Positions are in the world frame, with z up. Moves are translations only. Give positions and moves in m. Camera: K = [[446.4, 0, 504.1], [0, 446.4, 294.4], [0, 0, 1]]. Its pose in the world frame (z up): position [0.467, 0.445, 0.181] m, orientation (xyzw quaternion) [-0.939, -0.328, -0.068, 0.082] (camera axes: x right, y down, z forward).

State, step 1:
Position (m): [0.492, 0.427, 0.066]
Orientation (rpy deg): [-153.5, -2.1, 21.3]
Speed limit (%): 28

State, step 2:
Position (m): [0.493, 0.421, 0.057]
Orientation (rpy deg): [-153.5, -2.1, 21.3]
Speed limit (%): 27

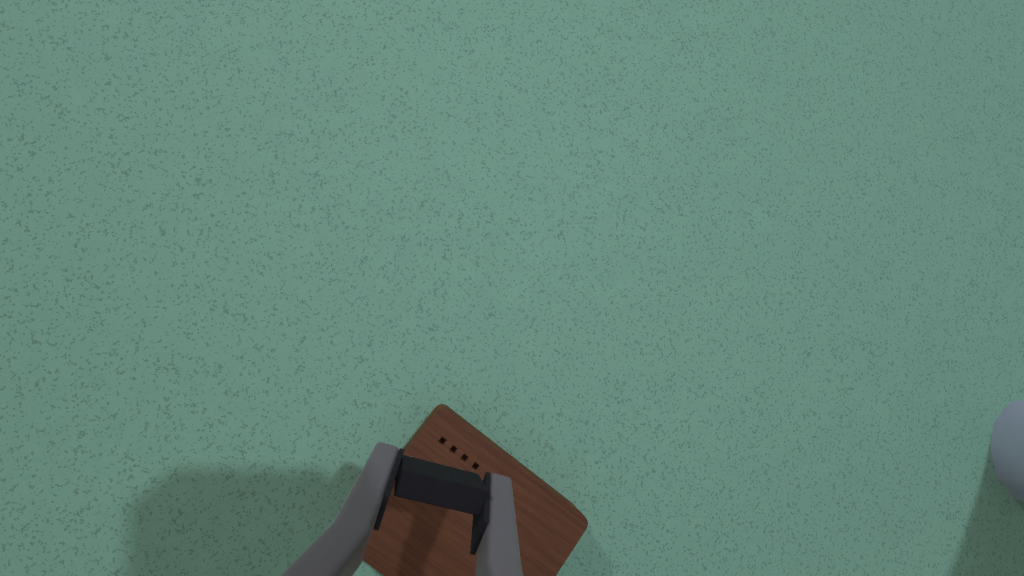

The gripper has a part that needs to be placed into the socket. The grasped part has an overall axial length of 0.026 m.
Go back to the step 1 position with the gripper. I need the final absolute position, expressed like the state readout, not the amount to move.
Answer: [0.492, 0.427, 0.066]
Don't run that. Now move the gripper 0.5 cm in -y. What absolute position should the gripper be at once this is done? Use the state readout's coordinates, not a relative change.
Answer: [0.493, 0.416, 0.057]
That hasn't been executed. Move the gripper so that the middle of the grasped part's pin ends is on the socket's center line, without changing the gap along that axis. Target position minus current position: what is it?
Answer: [0.010, 0.003, 0.000]
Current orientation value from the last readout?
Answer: [-153.5, -2.1, 21.3]
